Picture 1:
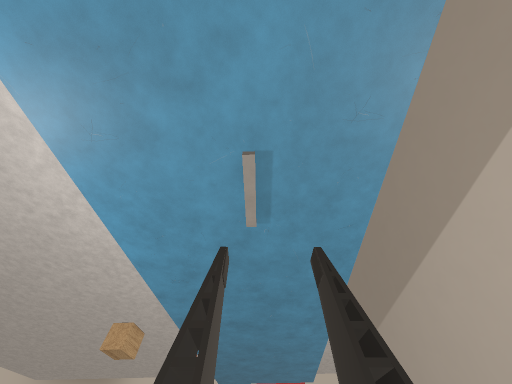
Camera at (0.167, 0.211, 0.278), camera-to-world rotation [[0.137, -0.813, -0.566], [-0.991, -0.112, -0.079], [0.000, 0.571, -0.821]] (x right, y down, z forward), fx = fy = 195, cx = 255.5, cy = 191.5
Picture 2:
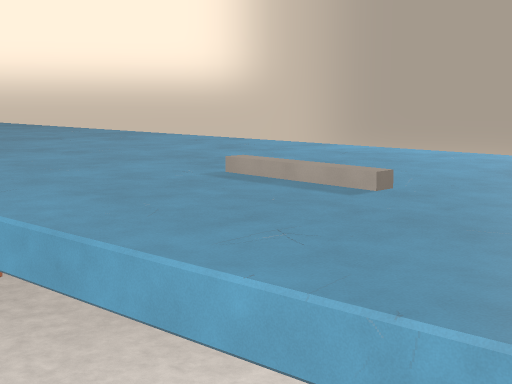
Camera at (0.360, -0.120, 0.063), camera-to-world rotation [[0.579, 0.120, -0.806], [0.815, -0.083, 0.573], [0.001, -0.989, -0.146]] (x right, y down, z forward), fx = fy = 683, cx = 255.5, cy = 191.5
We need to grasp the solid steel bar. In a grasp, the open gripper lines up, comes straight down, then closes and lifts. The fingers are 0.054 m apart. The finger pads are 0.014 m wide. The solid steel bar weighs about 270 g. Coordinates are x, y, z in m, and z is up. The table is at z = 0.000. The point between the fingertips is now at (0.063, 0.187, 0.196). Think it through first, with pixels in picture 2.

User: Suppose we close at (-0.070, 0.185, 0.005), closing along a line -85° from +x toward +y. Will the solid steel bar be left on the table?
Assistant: Open fingertips: (227, 170) and (280, 165)
Their height above the table: 0.005 m
Way in: clear.
The fingers overlap it by 0.008 m from their tips.
Width at the pads: 0.019 m
Once gripped, the pads press on it head-on.
Weight: about 270 g
Center of mass: (301, 170), 0.047 m horizontally from the middle of where it's gripped
The pads can hold that.
Answer: No
